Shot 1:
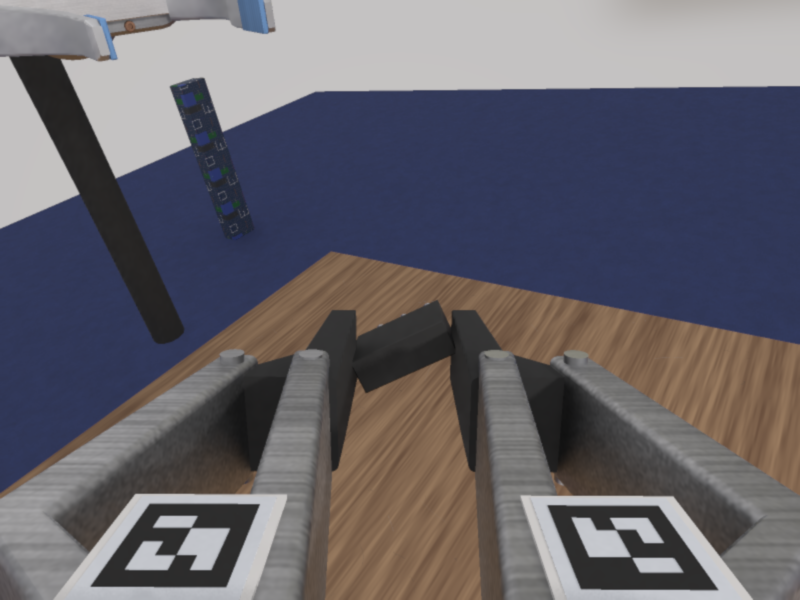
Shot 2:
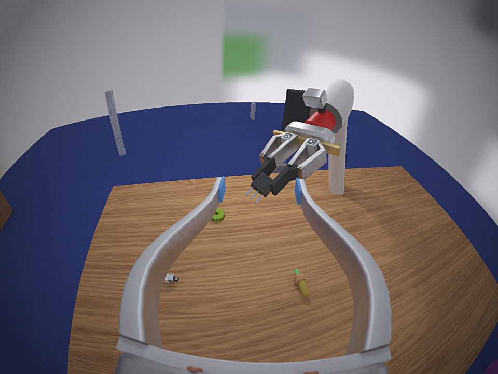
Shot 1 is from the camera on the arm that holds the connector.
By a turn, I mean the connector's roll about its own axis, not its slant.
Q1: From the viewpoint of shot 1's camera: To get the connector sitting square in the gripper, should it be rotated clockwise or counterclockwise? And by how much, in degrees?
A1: Clockwise, 25.5 degrees
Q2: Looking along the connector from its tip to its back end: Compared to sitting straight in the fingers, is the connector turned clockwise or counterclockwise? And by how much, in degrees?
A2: Clockwise, 25.5 degrees
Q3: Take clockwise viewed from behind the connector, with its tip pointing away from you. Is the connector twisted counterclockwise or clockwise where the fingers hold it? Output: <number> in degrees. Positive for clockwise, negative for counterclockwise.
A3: -25.5
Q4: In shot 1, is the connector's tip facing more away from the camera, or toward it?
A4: Away
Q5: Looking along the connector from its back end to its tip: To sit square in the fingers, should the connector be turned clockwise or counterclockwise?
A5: Clockwise
